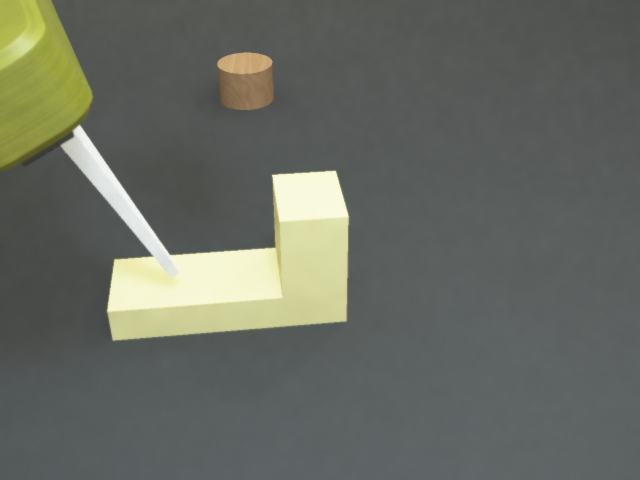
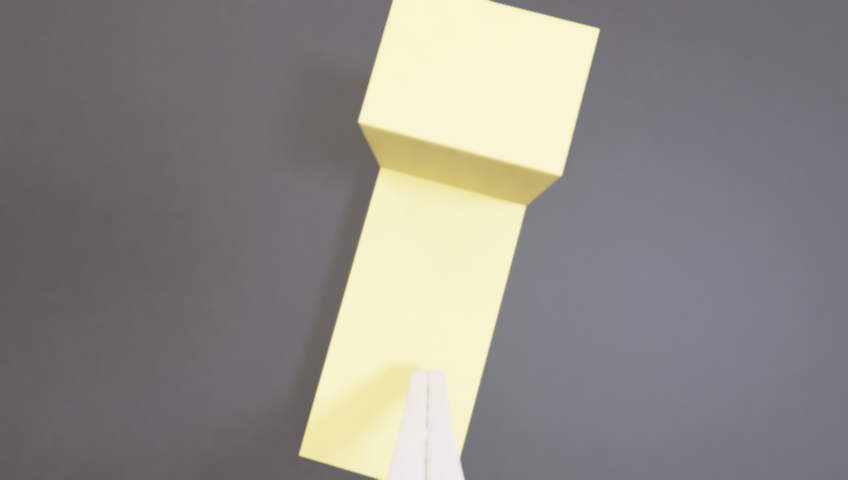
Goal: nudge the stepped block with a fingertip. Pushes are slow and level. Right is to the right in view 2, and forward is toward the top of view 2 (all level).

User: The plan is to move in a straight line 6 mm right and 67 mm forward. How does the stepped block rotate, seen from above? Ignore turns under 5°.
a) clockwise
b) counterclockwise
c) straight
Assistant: c
